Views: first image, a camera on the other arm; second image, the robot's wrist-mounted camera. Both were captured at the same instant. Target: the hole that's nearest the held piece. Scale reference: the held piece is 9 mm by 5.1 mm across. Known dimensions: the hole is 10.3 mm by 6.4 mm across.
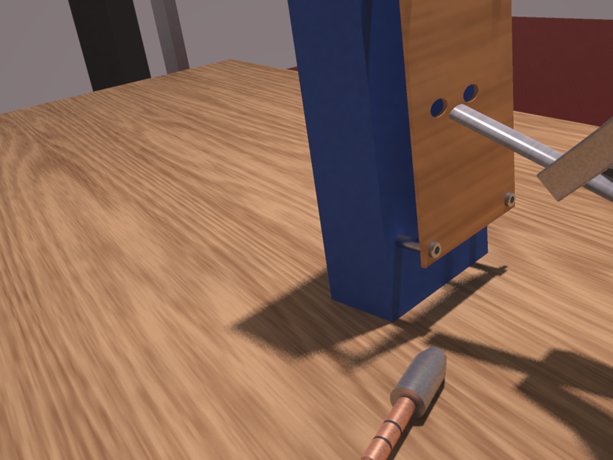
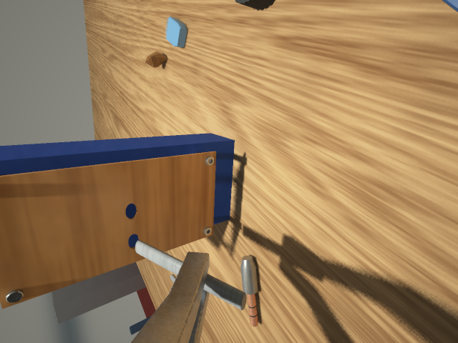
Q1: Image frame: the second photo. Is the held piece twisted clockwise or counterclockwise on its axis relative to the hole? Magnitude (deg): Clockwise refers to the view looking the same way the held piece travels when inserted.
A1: Counterclockwise, 2 degrees
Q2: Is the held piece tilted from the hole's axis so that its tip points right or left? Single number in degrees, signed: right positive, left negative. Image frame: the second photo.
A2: -21
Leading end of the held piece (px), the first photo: (456, 111)
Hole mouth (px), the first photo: (439, 107)
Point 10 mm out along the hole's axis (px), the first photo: (463, 109)
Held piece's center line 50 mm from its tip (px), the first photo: (588, 178)
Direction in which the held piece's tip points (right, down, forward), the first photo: [-0.72, -0.50, 0.48]
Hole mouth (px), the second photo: (133, 241)
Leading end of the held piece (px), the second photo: (138, 246)
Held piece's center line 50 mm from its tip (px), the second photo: (207, 282)
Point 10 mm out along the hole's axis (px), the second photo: (139, 250)
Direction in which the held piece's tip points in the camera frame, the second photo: [-0.85, -0.19, 0.50]
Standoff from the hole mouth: 6.9 mm
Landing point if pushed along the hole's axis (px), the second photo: (135, 240)
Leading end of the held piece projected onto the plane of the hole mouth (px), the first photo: (439, 109)
